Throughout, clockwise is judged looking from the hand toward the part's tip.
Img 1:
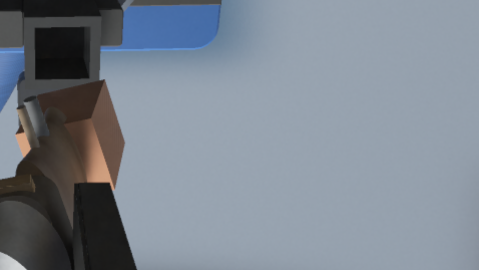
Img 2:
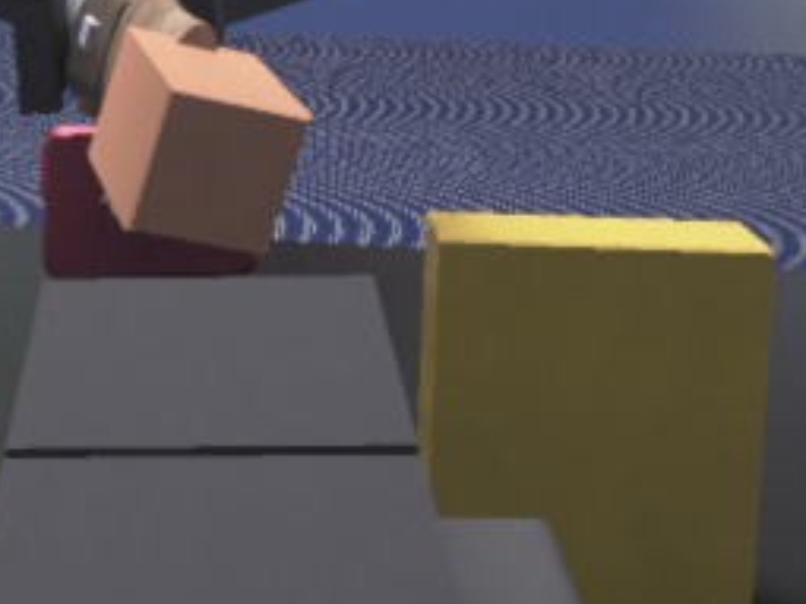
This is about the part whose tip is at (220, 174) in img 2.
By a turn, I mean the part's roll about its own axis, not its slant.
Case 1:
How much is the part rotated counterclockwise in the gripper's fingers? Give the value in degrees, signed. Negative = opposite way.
18.5
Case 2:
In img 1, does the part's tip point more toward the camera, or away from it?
Away
